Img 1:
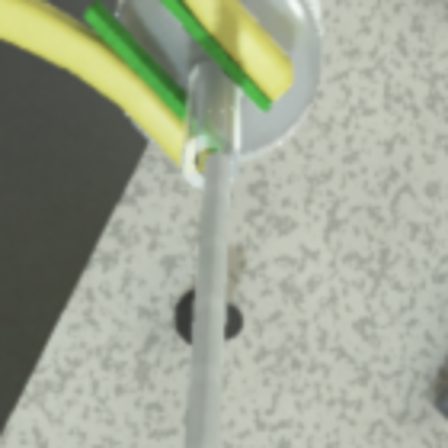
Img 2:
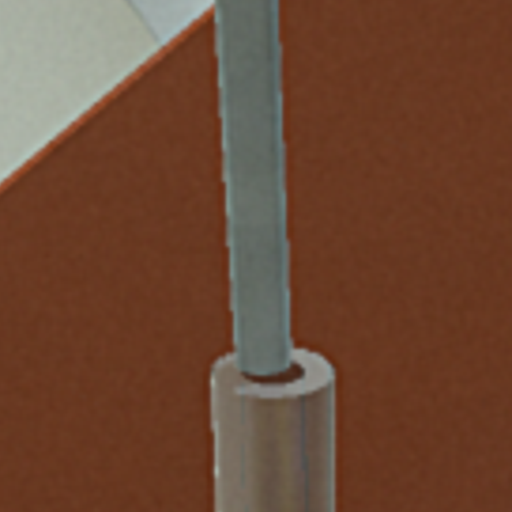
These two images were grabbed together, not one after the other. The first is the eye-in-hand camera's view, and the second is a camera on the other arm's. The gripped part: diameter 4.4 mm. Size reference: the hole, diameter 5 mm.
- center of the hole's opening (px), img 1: [209, 162]
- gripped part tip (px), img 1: [217, 165]
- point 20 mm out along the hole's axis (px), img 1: [205, 220]
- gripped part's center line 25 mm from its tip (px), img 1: [213, 233]
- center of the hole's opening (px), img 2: [272, 371]
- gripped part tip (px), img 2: [263, 362]
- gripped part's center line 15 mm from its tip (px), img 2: [254, 170]
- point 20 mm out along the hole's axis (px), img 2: [267, 106]
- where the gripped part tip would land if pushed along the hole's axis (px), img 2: [263, 365]
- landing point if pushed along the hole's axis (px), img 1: [217, 164]
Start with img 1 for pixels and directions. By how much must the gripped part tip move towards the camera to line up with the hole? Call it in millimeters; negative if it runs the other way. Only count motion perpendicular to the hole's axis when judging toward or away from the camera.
0
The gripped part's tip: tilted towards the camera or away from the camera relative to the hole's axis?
away
